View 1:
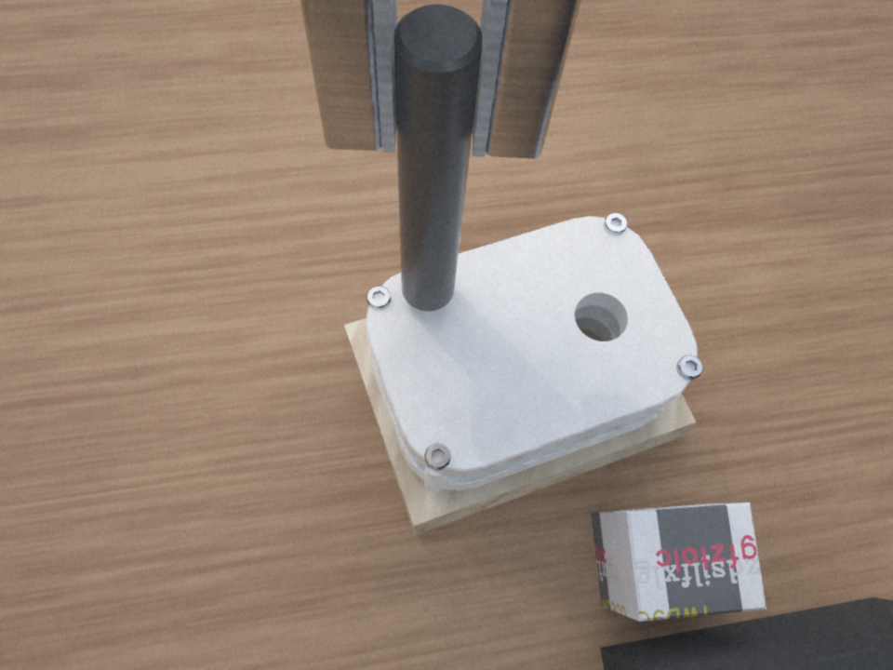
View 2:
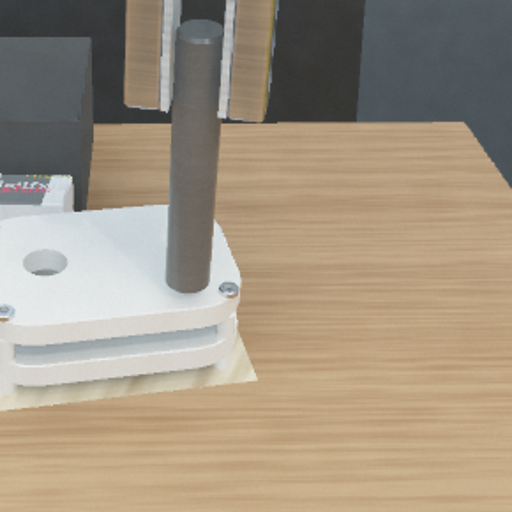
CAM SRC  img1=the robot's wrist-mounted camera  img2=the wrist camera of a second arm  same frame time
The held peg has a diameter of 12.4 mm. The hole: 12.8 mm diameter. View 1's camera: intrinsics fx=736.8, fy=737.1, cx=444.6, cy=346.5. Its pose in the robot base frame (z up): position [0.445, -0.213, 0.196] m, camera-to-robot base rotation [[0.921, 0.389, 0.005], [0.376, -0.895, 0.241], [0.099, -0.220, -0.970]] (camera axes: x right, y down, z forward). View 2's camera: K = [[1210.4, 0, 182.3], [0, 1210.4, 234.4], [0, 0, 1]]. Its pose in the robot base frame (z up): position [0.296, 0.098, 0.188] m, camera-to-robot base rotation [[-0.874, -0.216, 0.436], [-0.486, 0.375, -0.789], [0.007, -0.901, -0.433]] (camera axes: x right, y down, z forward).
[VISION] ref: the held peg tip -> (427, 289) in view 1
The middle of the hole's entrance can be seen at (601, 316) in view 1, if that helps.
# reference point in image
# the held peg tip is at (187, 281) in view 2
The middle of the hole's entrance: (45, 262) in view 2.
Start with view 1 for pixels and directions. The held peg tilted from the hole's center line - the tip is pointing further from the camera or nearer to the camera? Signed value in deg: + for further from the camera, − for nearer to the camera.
-1

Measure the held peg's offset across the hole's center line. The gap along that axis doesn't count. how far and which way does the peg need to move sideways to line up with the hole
41.0 mm right

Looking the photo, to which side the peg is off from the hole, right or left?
Left
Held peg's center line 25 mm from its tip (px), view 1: (430, 232)
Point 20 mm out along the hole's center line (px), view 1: (623, 277)
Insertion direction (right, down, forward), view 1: [-0.04, 0.38, 0.93]
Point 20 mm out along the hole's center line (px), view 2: (43, 204)
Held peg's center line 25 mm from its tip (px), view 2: (191, 207)
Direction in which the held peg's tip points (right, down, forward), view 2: [-0.04, 0.81, 0.59]
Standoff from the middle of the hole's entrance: 3.0 mm
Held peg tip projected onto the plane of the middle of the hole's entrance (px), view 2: (186, 290)
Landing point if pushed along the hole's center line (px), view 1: (427, 294)

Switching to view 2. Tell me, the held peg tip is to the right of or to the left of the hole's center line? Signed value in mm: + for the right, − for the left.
39.8
